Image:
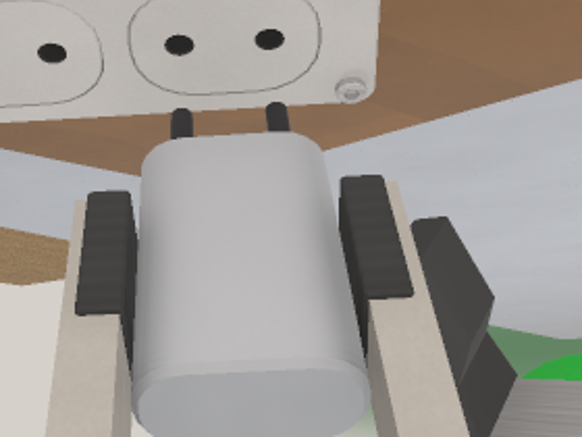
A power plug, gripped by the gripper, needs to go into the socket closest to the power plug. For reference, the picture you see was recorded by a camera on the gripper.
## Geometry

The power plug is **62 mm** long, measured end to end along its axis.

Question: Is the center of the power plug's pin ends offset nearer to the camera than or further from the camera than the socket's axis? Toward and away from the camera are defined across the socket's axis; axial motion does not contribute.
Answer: Further
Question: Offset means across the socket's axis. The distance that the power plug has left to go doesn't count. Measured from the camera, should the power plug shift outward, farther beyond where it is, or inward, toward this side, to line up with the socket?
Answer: Inward
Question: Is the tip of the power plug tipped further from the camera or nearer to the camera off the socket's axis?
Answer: Further
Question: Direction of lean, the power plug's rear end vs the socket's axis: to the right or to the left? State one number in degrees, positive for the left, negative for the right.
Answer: -1
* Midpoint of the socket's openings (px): (224, 42)
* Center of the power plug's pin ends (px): (228, 111)
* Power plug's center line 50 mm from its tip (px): (245, 334)
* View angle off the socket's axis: 46 degrees
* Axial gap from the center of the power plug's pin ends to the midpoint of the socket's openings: 14.1 mm
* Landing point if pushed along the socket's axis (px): (225, 59)
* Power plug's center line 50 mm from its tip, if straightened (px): (242, 359)
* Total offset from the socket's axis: 5.3 mm
